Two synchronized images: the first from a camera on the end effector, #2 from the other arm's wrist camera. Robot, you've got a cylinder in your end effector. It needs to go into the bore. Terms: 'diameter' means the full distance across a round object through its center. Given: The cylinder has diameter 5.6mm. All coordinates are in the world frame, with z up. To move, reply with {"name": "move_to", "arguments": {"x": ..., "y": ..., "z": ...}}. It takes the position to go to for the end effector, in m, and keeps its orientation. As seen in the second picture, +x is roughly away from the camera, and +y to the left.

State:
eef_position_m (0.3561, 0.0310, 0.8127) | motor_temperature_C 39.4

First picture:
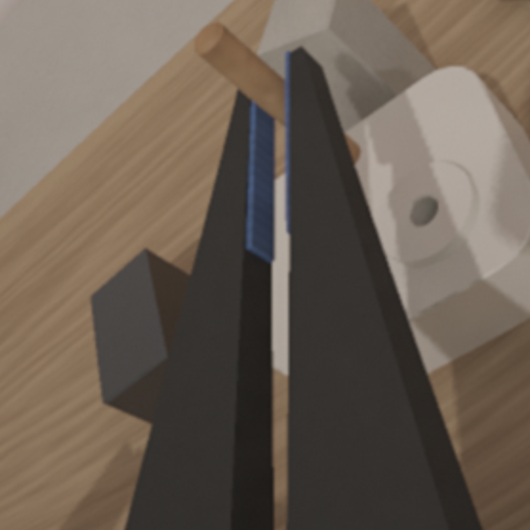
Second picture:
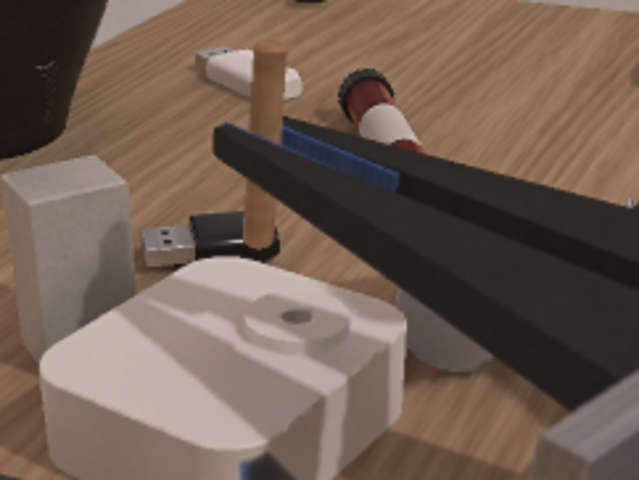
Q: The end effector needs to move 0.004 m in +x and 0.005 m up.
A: {"name": "move_to", "arguments": {"x": 0.3601, "y": 0.0310, "z": 0.8177}}
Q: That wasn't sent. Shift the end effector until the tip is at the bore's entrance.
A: {"name": "move_to", "arguments": {"x": 0.3549, "y": 0.0241, "z": 0.7981}}
